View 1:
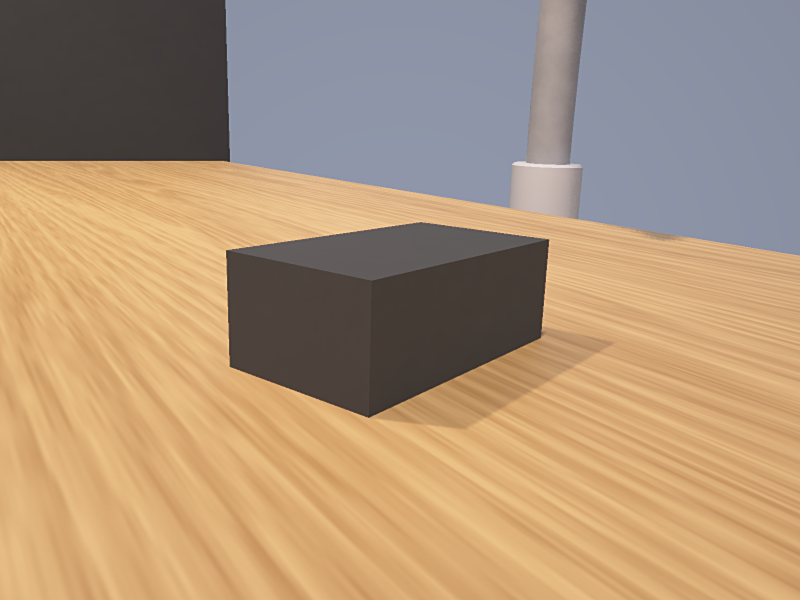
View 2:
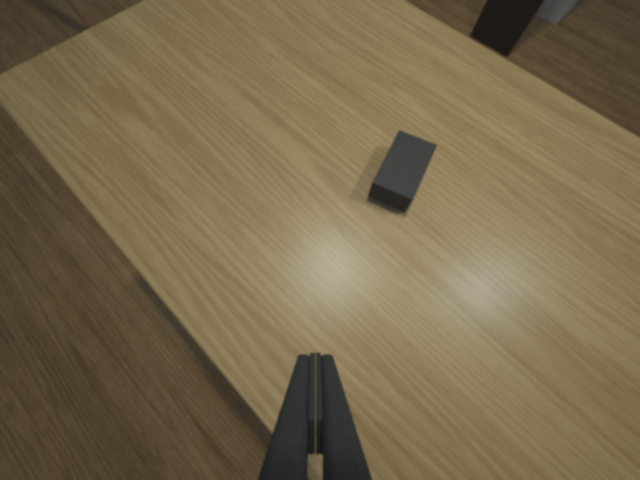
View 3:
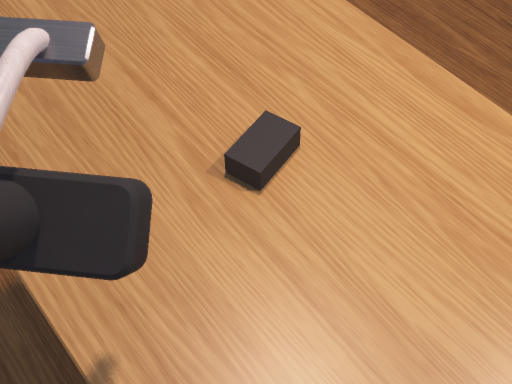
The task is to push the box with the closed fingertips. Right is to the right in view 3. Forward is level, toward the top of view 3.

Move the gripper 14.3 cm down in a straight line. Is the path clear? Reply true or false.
true
